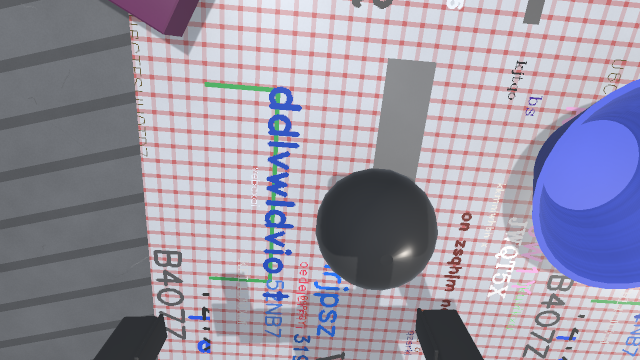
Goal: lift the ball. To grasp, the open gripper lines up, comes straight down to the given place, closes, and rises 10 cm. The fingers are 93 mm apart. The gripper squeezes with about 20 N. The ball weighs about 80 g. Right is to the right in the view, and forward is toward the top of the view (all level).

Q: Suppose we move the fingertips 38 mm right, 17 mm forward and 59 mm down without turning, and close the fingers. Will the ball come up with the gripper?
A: Yes

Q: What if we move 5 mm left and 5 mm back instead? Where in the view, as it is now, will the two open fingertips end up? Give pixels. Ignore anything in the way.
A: (155, 336) and (402, 330)
